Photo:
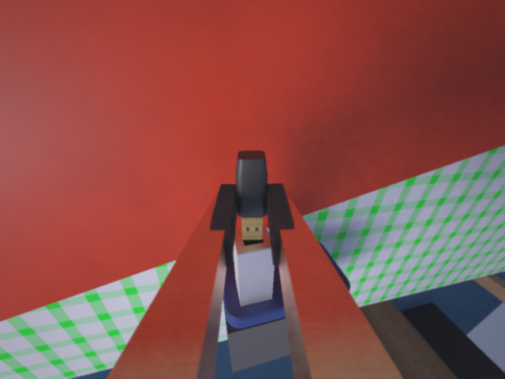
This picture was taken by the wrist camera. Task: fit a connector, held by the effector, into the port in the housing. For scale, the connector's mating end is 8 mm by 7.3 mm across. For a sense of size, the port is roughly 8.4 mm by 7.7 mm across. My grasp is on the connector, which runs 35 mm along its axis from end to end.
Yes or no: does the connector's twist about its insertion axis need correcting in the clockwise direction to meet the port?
No

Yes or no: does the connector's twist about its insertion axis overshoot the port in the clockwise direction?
Yes

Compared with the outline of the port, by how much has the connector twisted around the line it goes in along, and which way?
Clockwise, 12.9°.
